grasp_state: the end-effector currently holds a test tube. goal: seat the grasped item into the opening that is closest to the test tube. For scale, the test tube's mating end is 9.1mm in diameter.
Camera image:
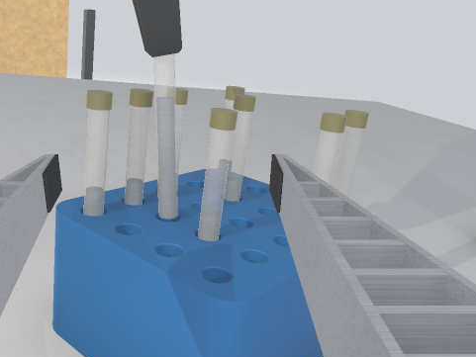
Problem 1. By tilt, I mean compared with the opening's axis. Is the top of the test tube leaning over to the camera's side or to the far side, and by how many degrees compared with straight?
To the far side, 3 degrees.

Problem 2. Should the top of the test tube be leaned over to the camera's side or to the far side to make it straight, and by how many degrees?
To the camera's side, 3 degrees.

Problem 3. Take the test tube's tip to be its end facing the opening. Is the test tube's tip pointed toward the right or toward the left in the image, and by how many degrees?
Toward the right, 7°
